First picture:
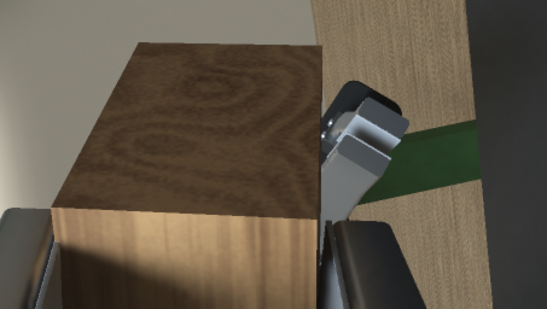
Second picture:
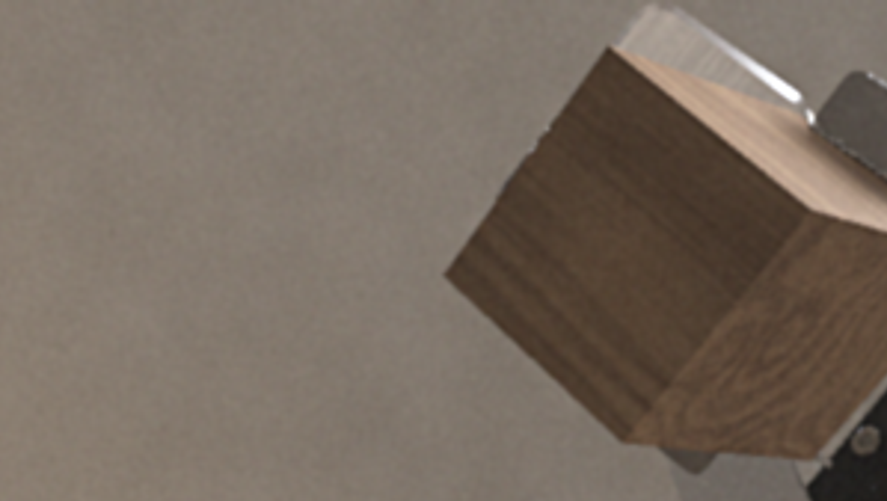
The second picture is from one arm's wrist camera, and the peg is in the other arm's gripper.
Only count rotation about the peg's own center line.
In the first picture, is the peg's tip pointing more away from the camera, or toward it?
Away
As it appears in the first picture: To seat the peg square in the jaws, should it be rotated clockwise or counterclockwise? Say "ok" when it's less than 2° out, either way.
Clockwise
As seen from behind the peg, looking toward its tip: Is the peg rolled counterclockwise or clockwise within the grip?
Counterclockwise
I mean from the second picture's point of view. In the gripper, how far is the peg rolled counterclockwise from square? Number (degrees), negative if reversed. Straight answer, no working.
-4.2
